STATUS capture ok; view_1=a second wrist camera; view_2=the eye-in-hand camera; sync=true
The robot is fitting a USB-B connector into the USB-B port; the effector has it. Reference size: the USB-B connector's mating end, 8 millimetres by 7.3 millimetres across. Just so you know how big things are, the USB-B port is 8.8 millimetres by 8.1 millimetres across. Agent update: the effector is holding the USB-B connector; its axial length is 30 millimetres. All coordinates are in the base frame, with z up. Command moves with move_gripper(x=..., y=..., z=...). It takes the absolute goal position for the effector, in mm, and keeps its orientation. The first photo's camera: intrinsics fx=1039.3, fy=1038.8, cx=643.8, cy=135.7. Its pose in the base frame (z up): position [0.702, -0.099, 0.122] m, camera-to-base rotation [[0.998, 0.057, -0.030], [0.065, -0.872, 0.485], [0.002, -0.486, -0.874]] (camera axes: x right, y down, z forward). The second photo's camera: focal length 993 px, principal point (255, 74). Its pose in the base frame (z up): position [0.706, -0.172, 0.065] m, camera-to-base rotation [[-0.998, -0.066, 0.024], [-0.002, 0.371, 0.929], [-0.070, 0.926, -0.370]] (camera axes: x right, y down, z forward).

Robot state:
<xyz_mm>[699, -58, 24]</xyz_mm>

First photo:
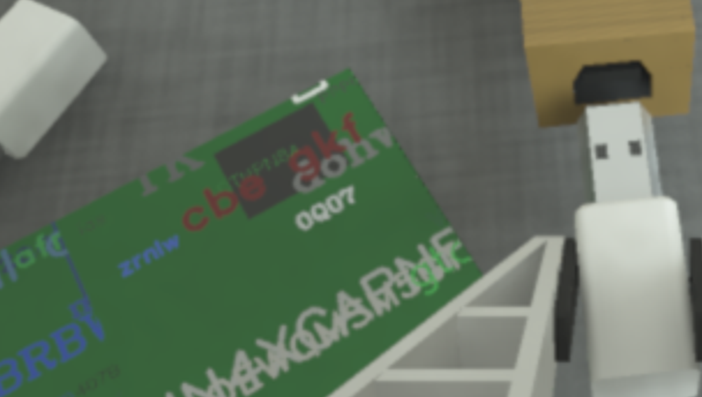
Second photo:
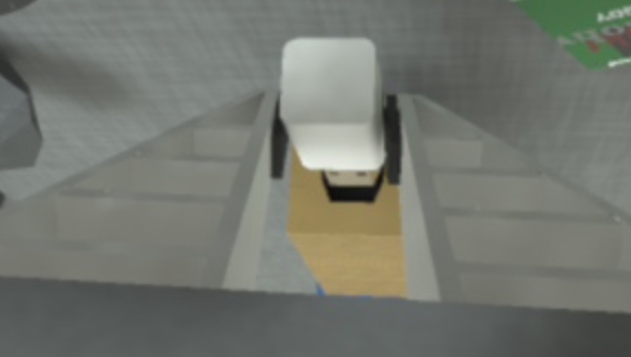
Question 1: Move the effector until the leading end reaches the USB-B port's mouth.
move_gripper(x=699, y=-54, z=25)
